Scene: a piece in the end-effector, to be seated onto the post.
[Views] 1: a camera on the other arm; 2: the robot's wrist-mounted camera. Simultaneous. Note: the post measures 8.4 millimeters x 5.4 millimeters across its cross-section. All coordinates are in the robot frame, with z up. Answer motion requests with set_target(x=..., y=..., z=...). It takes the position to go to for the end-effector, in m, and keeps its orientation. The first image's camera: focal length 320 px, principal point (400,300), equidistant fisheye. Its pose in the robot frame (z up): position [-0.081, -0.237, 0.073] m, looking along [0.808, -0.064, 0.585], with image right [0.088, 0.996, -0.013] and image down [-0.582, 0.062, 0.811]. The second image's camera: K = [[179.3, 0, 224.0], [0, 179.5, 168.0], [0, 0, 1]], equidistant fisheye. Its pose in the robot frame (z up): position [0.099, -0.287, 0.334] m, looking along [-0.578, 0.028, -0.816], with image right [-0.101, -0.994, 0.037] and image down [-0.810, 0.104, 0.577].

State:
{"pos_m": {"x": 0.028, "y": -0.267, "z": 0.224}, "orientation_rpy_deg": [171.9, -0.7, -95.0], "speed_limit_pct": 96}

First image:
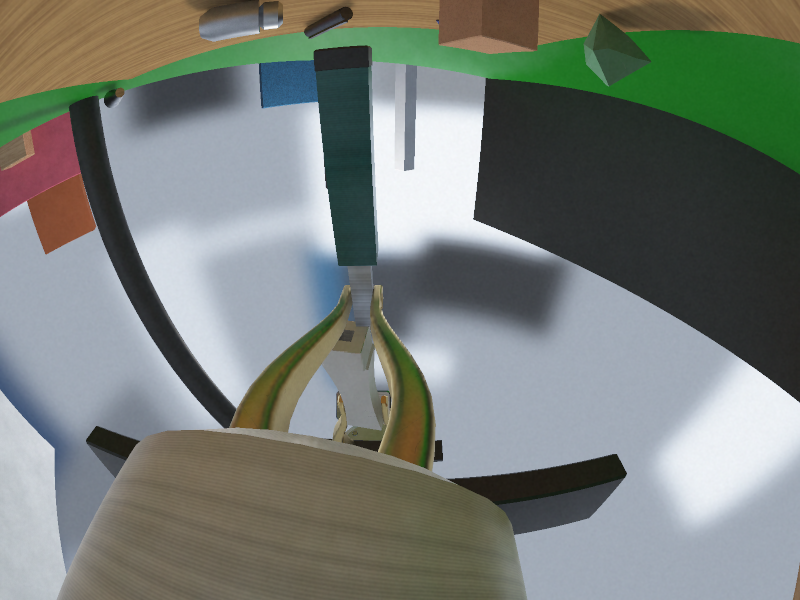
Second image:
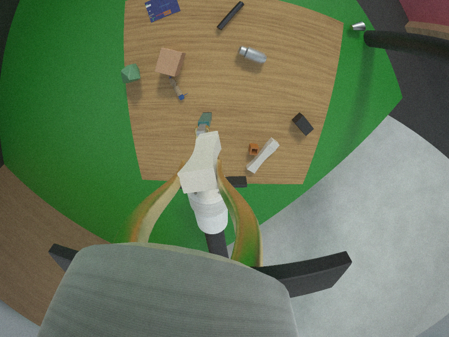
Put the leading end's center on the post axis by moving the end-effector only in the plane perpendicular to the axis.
set_target(x=0.036, y=-0.258, z=0.223)
